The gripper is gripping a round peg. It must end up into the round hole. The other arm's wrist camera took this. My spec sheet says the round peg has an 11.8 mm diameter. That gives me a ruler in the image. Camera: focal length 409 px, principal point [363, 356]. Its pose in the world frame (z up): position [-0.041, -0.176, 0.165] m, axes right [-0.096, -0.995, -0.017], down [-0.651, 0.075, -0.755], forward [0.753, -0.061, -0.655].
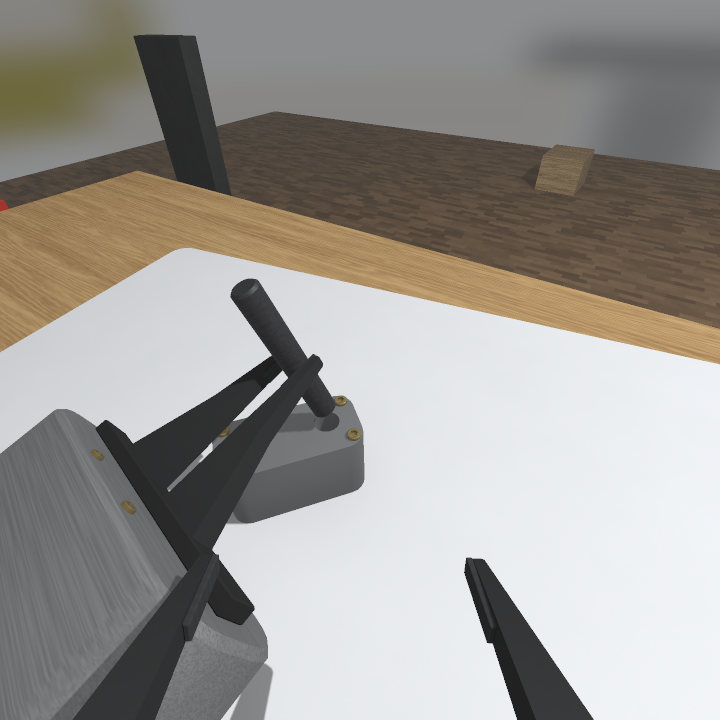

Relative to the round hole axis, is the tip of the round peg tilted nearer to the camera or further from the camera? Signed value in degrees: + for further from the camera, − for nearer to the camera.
2
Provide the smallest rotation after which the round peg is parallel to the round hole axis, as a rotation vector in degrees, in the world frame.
[18, 3, 0]
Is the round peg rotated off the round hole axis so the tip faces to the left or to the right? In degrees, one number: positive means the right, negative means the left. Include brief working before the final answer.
Tip at [325, 408]
50 mm back along its center line: [277, 337]
If it were straight, that would be at [315, 326]
The difference has a component of 39.2 px to the left
At about 2.49 px/mm, that's 39.2 / 2.49 = 15.7 mm
Its tail end leans asin(15.7 / 50) = 18° that way, so its tip points to the right
=> 18
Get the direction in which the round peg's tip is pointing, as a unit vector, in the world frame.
[0.05, -0.31, -0.95]
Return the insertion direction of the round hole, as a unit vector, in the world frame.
[0.00, 0.00, -1.00]
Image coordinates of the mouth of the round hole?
[326, 421]
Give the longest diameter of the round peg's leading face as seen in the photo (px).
20
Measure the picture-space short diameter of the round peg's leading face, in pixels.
14
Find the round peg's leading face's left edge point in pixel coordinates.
[316, 411]
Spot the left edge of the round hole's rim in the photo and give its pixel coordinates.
[313, 423]
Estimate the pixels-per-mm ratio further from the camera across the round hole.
1.5
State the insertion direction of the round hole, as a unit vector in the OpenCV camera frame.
[0.02, 0.76, 0.66]
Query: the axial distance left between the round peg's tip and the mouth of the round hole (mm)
9.7
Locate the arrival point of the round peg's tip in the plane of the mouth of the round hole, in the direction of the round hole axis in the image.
[326, 421]
